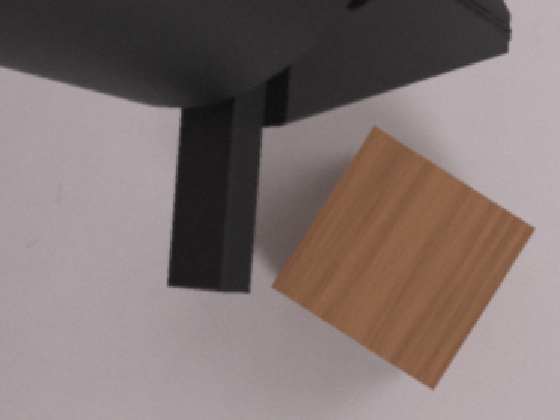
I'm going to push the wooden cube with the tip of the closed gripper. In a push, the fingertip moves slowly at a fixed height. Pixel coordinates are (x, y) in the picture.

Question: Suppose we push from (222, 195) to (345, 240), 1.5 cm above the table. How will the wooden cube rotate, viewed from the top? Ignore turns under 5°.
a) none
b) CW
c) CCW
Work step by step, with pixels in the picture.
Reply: In the picture, it goes mostly right.
The center of mass is at (395, 258).
The push's line passes through the center of mass.
Pushing right, through the center of mass, slides it with almost no turn.
Answer: a
